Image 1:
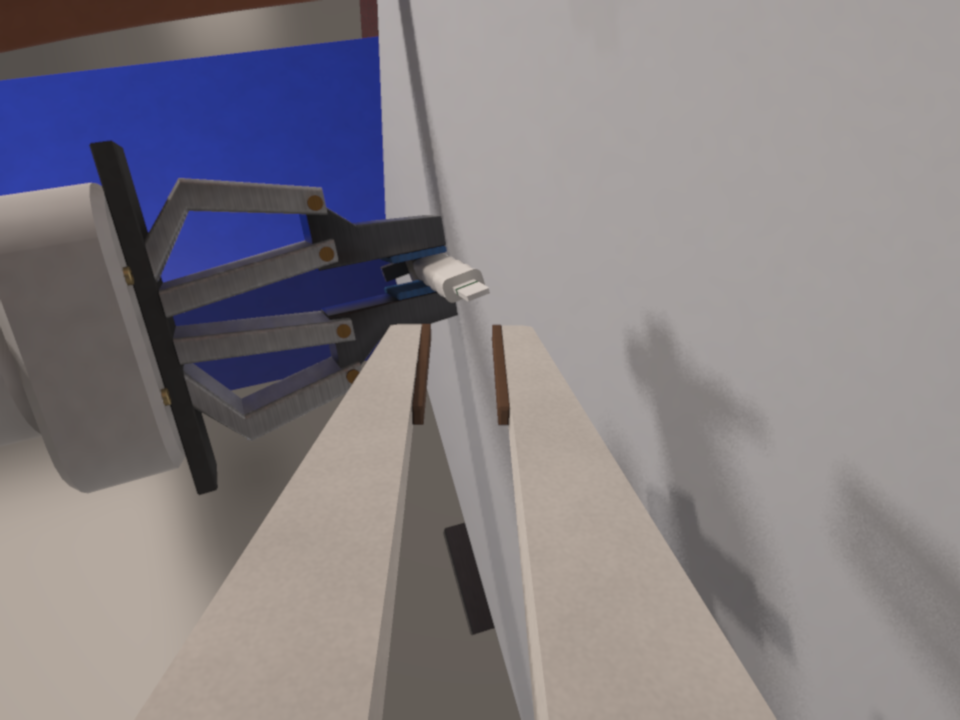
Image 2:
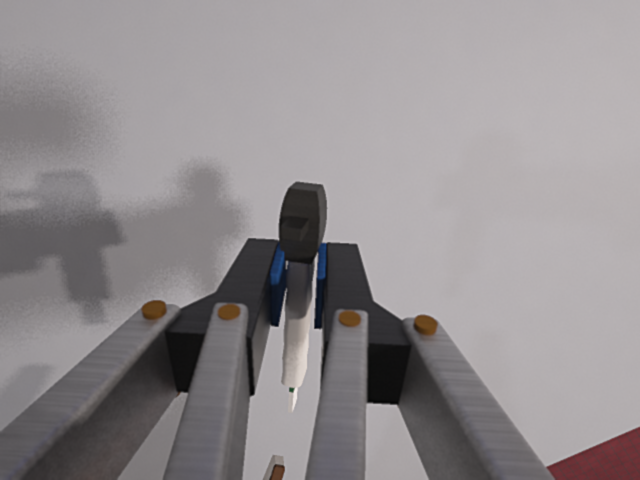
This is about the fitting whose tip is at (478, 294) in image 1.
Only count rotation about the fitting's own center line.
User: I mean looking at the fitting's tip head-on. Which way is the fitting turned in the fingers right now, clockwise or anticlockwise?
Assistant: Anticlockwise
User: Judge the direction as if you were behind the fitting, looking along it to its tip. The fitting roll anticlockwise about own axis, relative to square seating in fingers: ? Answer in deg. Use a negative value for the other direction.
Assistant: -9
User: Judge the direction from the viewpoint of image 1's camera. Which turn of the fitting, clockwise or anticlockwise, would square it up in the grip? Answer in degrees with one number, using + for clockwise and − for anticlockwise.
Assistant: 9
